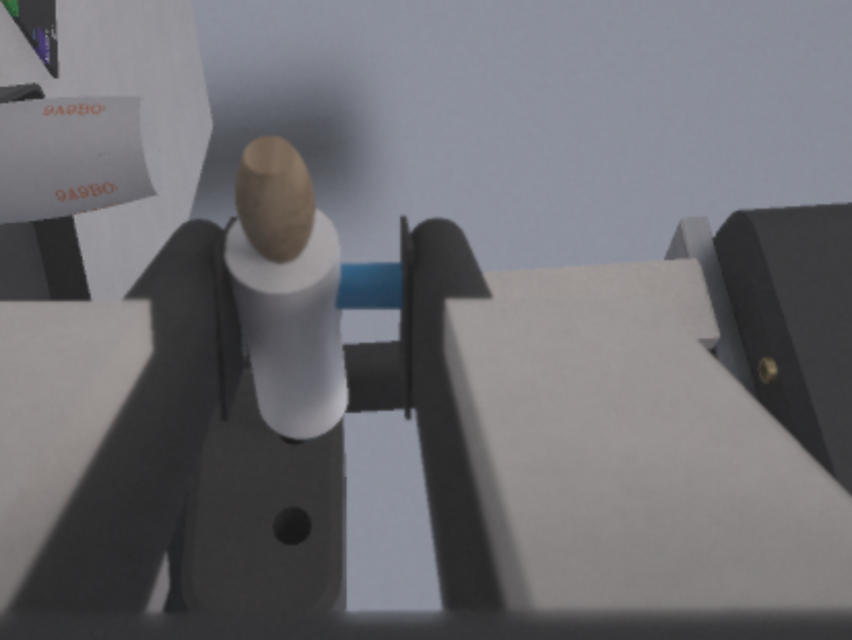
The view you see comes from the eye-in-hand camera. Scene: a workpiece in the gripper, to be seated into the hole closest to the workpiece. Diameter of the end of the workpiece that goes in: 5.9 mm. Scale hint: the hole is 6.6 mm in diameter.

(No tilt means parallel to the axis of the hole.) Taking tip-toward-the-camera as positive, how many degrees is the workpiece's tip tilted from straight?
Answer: 2.1 degrees
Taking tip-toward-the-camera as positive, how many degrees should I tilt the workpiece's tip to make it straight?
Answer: -2.1 degrees
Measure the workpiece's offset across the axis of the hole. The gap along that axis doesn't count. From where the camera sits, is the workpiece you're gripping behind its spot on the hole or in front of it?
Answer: In front
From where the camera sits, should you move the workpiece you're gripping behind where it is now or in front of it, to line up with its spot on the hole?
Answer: Behind
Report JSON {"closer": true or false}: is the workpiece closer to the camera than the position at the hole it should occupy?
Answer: {"closer": true}
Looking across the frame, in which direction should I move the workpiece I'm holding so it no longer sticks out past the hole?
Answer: To the left.
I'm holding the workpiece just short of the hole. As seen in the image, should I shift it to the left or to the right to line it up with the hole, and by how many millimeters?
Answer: To the left, 2.1 mm
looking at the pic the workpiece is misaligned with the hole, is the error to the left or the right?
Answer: to the right
